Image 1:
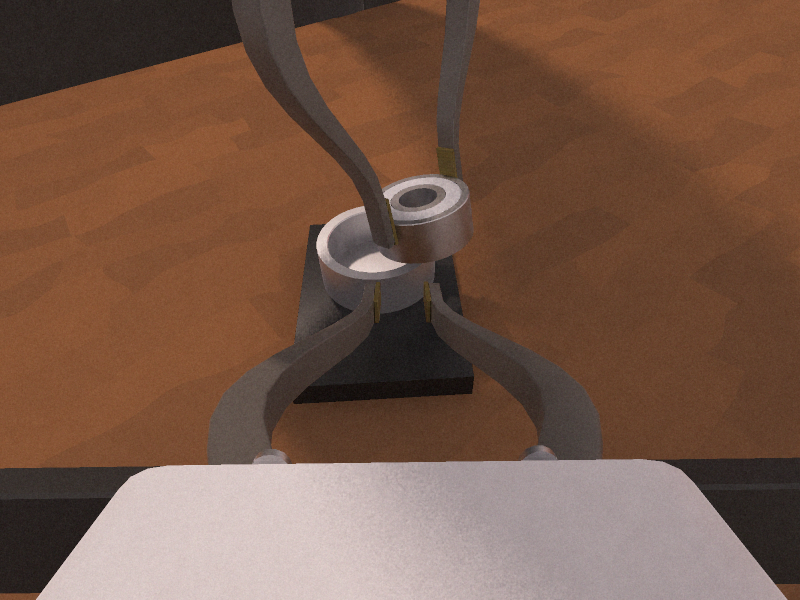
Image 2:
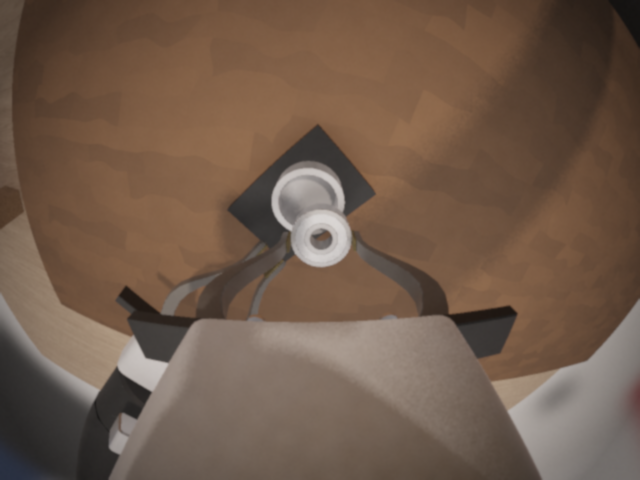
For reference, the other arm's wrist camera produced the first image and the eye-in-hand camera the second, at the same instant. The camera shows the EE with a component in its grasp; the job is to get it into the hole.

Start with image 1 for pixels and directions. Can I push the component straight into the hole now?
No. Swing the component's tail end 8.5° right and 7.0° toward the camera, pivoting on its leading end. Move the component 18.9 mm left and 4.8 mm away from the camera. Then guide it straight in.
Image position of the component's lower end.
[424, 234]
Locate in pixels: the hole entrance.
[375, 238]
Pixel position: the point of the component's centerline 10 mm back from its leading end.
[420, 211]
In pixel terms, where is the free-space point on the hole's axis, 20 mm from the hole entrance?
[372, 195]
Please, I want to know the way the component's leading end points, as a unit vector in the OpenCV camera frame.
[0.19, 0.76, 0.62]
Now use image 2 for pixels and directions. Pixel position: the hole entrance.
[307, 203]
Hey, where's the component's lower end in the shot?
[321, 230]
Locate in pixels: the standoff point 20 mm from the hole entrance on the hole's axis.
[306, 217]
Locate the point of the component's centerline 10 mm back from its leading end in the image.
[321, 236]
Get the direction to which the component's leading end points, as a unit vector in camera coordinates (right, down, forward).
[0.00, -0.35, 0.94]
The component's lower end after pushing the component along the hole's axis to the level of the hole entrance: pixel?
[321, 227]
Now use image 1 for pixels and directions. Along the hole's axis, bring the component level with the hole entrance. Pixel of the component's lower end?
[424, 244]
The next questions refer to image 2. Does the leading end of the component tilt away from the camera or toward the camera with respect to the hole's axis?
Away
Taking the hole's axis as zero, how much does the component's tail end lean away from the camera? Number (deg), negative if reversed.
-10.9
